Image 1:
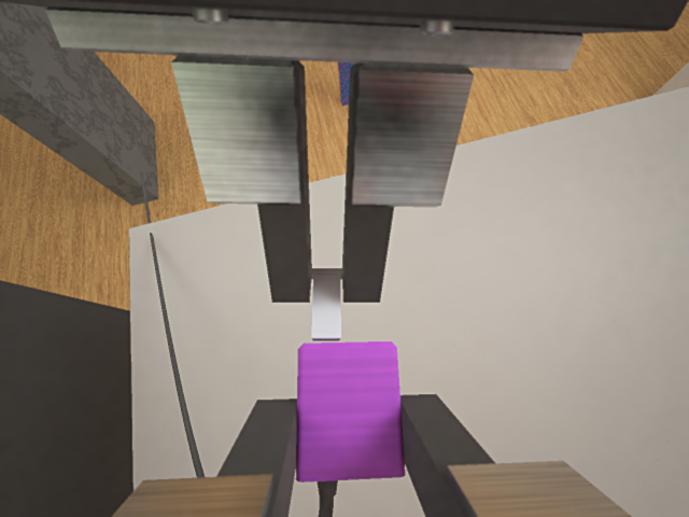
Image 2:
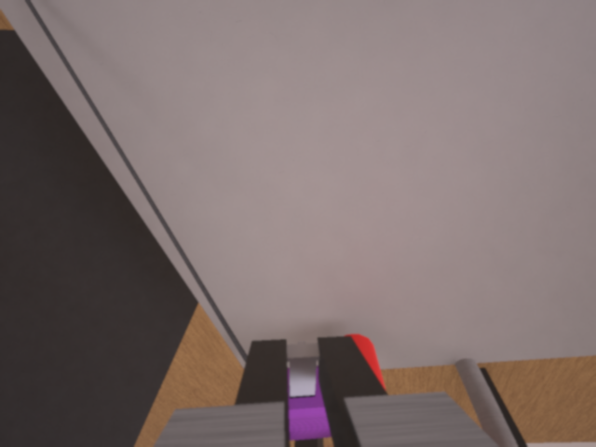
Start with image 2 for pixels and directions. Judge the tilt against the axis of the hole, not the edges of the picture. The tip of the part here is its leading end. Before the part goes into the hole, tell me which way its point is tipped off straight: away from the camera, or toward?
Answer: Toward
